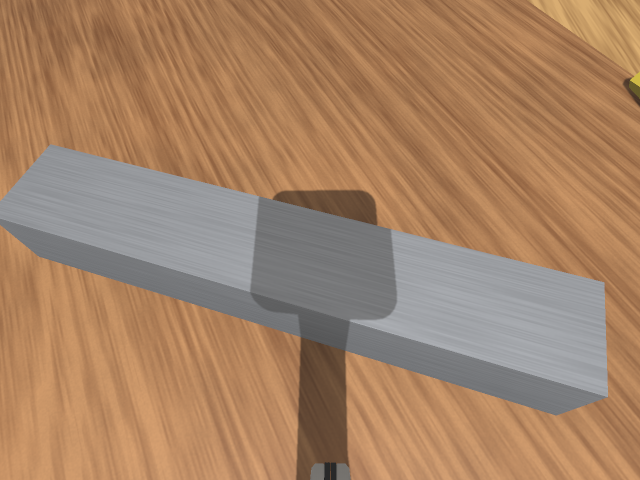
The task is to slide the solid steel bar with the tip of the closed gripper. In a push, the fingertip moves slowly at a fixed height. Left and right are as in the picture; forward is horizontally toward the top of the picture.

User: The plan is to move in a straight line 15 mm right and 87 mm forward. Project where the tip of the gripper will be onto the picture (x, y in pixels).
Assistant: [368, 200]

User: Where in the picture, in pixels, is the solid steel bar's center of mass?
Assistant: [280, 267]

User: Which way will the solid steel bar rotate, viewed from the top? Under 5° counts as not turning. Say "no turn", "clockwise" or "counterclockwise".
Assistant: counterclockwise

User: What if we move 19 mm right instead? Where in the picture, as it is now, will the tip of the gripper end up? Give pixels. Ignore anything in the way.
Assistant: [404, 470]
